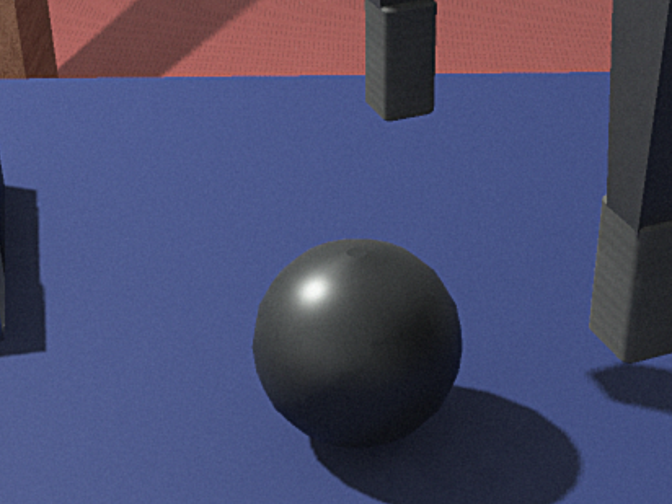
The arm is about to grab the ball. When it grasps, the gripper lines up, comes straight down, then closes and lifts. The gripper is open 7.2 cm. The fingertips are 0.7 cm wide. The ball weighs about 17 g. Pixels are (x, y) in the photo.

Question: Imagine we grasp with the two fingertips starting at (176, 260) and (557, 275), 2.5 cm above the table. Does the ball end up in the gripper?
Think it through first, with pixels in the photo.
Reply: Way in: clear.
The fingers overlap it by 0.8 cm from their tips.
They meet a corner or a slope.
That's too steep for friction to hold.
Answer: No
